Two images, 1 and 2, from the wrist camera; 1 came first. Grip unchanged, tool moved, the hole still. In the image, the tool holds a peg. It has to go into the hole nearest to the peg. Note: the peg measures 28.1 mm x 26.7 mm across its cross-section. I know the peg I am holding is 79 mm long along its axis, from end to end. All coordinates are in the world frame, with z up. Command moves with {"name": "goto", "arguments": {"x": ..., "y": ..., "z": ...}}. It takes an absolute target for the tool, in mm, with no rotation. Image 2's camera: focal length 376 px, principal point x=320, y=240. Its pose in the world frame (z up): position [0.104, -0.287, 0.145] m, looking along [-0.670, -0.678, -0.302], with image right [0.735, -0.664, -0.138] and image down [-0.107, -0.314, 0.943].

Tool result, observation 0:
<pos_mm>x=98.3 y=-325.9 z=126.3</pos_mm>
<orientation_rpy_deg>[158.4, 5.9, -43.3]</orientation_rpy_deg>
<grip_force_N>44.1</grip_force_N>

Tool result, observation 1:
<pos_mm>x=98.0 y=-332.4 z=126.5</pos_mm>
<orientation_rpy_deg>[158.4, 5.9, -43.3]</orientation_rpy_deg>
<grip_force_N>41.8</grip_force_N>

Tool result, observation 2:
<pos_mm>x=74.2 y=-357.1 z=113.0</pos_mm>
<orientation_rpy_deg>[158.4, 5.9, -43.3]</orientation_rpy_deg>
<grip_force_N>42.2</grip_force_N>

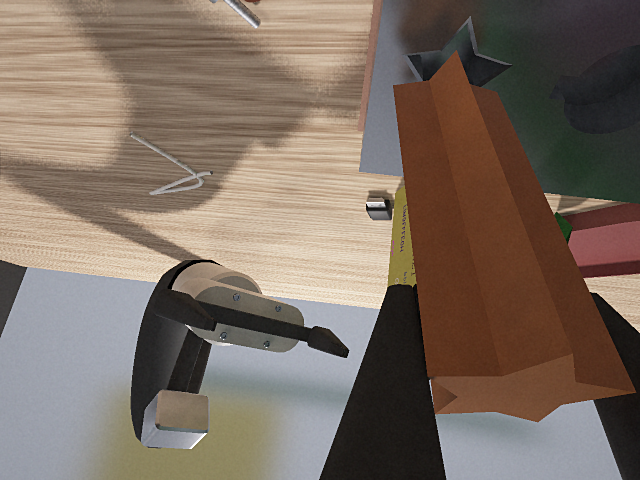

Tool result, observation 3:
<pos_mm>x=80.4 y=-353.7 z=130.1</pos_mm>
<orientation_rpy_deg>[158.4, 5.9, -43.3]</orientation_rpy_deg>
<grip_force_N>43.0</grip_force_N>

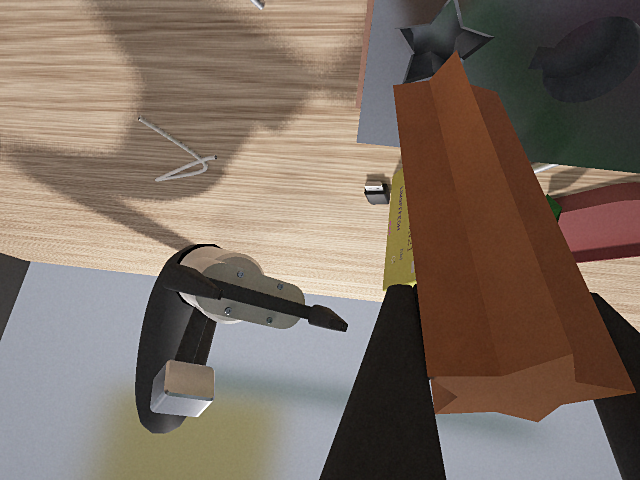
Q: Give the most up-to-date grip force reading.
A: 43.0 N
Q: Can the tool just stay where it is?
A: {"name": "goto", "arguments": {"x": 80.4, "y": -353.7, "z": 130.1}}
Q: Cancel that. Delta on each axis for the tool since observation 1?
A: x=-17.6 y=-21.3 z=3.6
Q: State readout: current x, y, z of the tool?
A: x=80.4 y=-353.7 z=130.1
